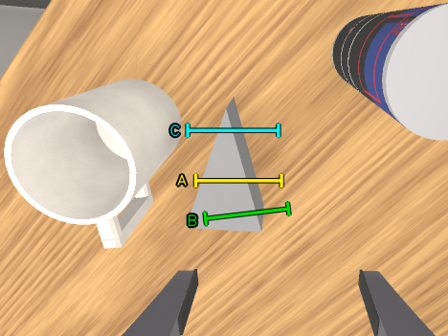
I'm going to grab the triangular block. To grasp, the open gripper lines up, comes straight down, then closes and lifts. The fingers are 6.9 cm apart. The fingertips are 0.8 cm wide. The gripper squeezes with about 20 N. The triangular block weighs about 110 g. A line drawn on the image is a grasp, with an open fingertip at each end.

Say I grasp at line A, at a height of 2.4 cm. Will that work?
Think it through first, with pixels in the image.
Open fingertips: [195, 180] and [281, 180]
Way in: clear.
The fingers overlap it by 1.8 cm from their tips.
Width at the pads: 4.0 cm
Once gripped, the pads press on it about 15° from head-on.
Weight: about 110 g
Center of mass: [228, 180], 0.2 cm horizontally from the middle of where it's gripped
The pads can hold that.
Answer: Yes.
